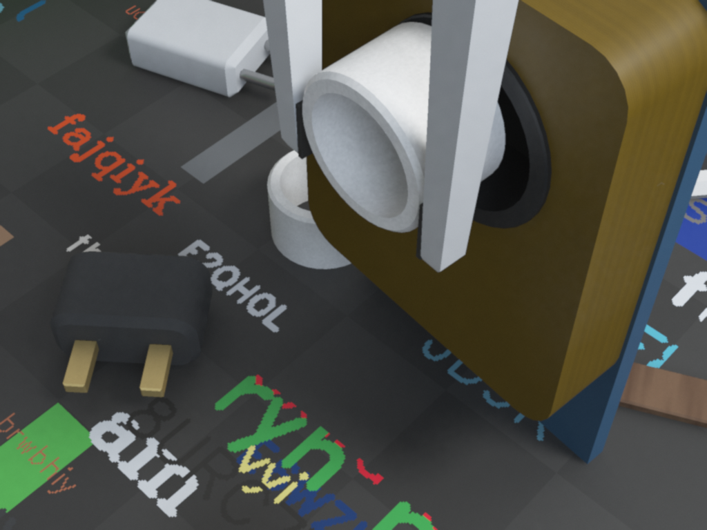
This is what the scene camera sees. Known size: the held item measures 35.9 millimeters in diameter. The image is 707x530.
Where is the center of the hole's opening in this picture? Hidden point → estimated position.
[458, 126]

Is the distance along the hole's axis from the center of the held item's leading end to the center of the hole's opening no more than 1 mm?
Yes

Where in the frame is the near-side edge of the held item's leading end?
[483, 75]

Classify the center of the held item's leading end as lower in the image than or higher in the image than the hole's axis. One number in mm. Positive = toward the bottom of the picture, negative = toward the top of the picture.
-6.0

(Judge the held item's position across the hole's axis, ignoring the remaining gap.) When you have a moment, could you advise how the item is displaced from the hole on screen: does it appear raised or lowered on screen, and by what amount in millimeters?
Raised, 6.0 mm

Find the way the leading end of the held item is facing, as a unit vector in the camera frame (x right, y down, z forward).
[0.74, -0.53, 0.42]

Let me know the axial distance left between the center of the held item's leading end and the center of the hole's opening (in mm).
0.8

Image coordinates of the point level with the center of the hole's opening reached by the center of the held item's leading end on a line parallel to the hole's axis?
[442, 101]

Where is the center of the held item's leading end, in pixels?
[439, 103]

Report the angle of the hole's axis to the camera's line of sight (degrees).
57

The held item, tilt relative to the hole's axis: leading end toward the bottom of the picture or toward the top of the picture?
Up

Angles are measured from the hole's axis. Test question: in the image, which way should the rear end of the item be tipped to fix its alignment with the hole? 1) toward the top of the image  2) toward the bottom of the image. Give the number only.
1
